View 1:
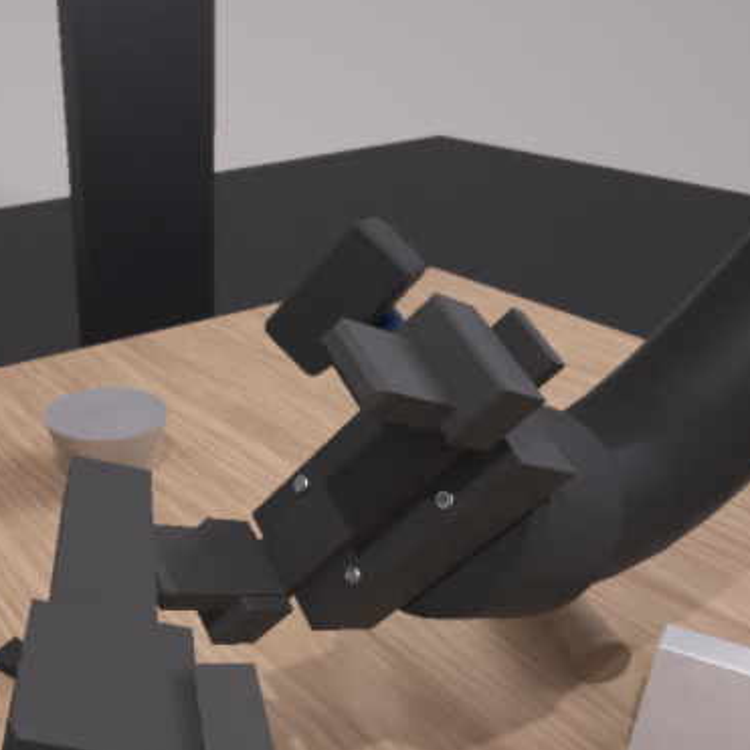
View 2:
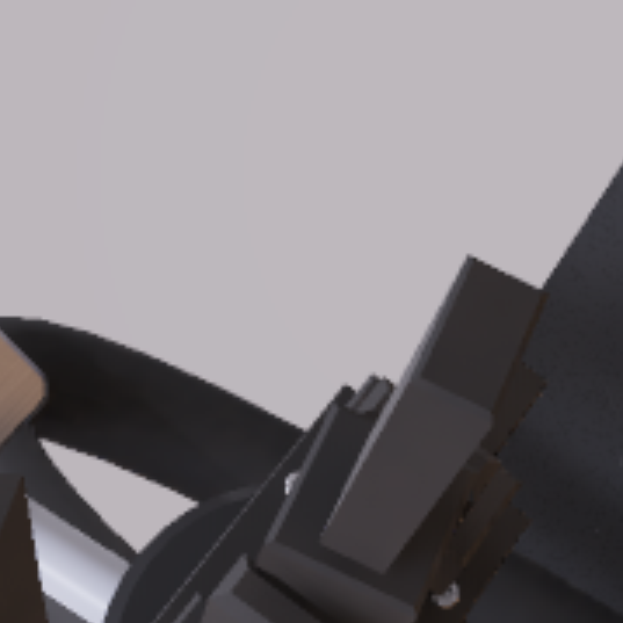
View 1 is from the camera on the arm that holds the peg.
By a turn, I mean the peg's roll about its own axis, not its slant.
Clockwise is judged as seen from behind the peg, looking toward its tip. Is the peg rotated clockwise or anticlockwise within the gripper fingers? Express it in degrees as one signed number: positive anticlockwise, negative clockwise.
-11.7

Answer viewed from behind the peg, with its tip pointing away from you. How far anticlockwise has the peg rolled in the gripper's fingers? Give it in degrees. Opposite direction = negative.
-11.7

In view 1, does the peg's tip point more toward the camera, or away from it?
away

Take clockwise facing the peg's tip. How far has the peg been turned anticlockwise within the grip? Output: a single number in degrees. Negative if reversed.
11.7

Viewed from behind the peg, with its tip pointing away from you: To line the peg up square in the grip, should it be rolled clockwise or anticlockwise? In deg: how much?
anticlockwise, 11.7 degrees
